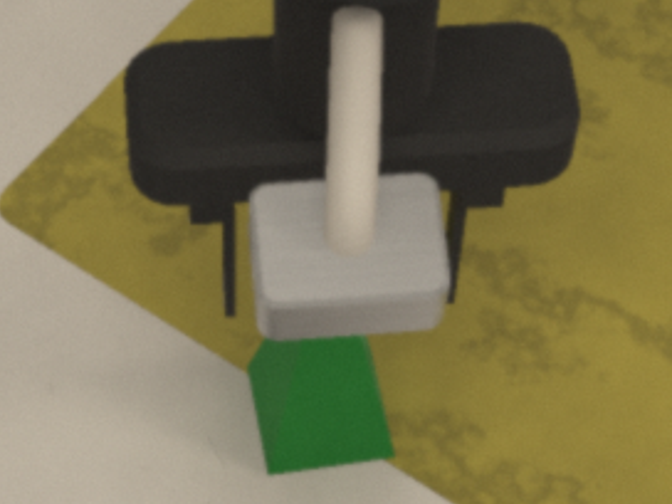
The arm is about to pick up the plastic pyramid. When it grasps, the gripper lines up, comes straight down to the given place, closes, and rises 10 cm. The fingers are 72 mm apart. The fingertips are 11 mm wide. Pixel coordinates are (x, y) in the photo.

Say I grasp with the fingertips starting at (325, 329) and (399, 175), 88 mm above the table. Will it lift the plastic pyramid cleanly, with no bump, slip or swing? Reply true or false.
false
